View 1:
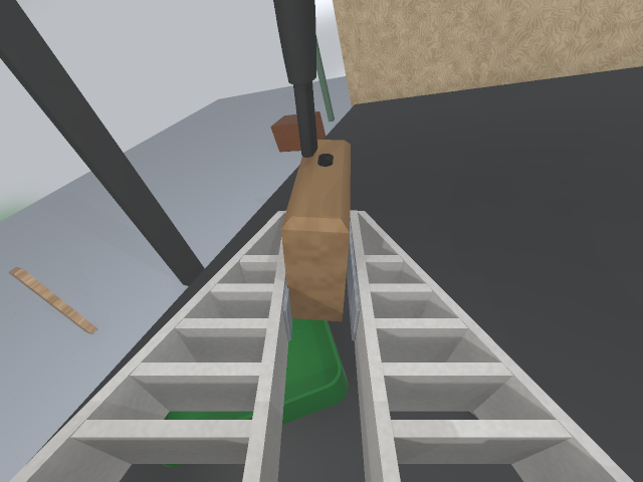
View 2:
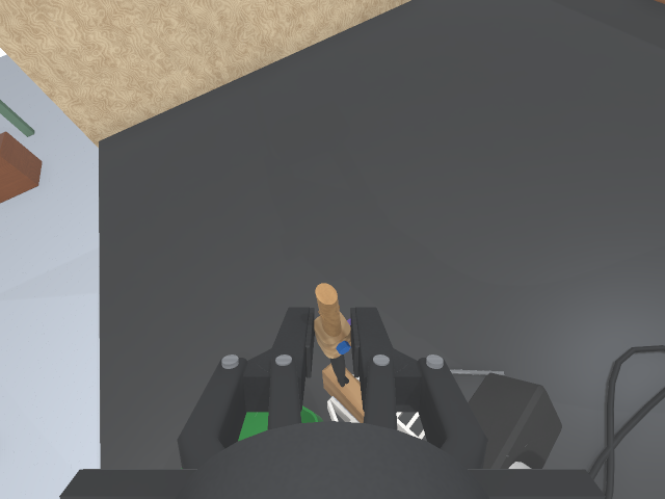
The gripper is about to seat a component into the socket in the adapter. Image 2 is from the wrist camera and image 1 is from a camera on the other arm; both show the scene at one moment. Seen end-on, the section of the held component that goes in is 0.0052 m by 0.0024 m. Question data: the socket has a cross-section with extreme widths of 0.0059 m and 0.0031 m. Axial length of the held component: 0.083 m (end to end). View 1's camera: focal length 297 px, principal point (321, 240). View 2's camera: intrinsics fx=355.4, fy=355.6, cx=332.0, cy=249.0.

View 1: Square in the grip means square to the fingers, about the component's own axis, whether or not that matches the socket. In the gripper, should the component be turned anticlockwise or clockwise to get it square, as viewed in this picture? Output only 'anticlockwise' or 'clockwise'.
clockwise
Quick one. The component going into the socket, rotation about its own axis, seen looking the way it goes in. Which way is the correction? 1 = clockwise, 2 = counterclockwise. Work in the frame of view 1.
2
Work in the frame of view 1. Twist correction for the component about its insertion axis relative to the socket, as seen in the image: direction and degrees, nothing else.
counterclockwise 11°
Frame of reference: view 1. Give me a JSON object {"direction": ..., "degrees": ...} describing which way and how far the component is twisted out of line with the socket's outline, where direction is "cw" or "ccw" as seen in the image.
{"direction": "cw", "degrees": 11}
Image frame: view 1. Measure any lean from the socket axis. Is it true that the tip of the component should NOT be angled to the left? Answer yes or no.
no
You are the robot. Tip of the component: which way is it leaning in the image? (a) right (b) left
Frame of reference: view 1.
a
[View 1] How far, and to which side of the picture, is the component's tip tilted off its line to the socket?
4° to the right
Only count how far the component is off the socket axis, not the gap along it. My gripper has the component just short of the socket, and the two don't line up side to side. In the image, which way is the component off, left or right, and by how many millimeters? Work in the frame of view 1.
Left, 3.1 mm
